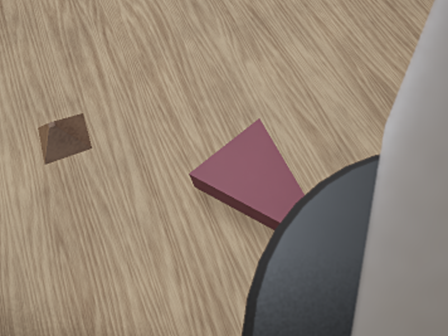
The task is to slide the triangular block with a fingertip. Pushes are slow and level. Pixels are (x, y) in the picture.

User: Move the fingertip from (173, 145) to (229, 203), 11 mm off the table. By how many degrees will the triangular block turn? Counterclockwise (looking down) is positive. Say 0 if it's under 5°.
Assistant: 21
